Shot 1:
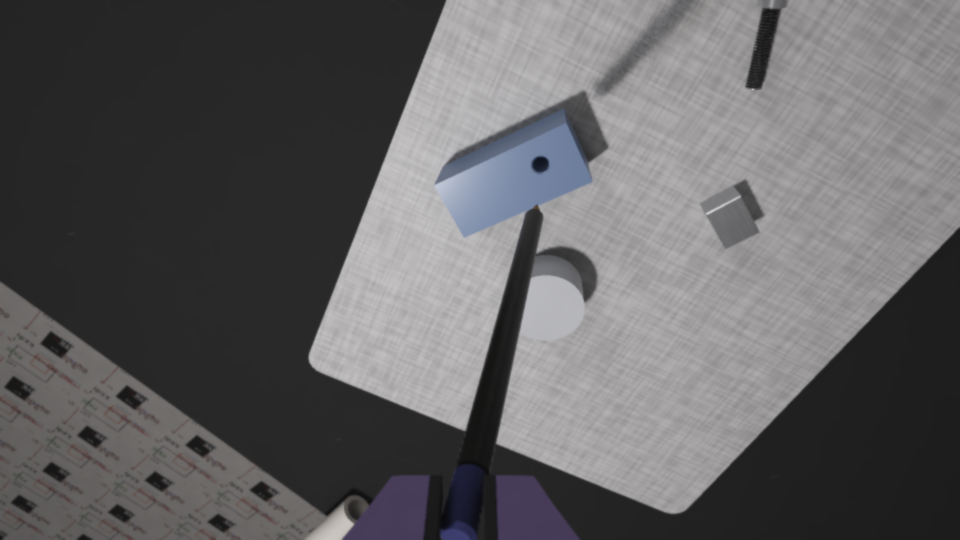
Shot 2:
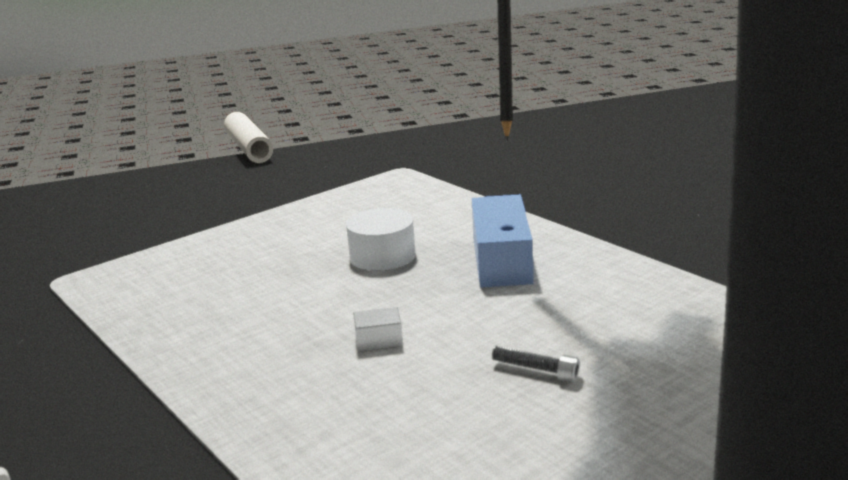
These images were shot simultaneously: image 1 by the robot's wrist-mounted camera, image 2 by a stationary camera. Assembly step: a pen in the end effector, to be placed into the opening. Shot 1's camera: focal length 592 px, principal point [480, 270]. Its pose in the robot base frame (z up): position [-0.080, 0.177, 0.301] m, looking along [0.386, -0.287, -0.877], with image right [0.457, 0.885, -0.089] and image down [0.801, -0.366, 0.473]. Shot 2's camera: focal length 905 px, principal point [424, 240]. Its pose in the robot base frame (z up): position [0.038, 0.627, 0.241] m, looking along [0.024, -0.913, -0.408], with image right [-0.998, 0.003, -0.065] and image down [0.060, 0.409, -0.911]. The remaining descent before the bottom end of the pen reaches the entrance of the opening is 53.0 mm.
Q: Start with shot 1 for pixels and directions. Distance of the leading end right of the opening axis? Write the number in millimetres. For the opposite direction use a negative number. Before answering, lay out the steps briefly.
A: Leading end at [537, 205], opening at [540, 164]
Gap along the axis ≈ 53.0 mm
Pushed straight in, it lands at [537, 163]
Its miss has a component of 3.2 px left
Scale that way ≈ 2.12 px/mm
Offset = 3.2 / 2.12 = 1.5 mm
So: -1.5
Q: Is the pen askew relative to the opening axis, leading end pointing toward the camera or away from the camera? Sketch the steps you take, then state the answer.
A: If it were straight, the pen would be seen about 22° from end-on
It's seen about 24° from end-on
Its back end leans 24 - 22 = 2° away from the camera, so its leading end points toward the camera
So: Toward
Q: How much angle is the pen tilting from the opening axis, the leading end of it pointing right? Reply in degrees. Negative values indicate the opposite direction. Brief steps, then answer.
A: Leading end at [537, 205]
50 mm back along its center line: [521, 267]
If it were straight, that would be at [536, 263]
The difference has a component of 14.5 px left
At about 3.11 px/mm, that's 14.5 / 3.11 = 4.7 mm
Its back end leans asin(4.7 / 50) = 5° that way, so its leading end points right
So: 5
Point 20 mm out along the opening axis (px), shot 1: [540, 179]
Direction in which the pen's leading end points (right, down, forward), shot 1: [0.18, -0.50, 0.85]
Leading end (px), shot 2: [507, 140]
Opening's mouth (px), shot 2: [507, 227]
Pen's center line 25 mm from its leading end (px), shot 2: [506, 96]
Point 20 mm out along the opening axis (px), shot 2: [506, 196]
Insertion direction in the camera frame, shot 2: [0.06, 0.91, 0.41]
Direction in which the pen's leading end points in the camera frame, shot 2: [0.05, 0.95, 0.32]
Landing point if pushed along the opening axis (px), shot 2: [509, 226]
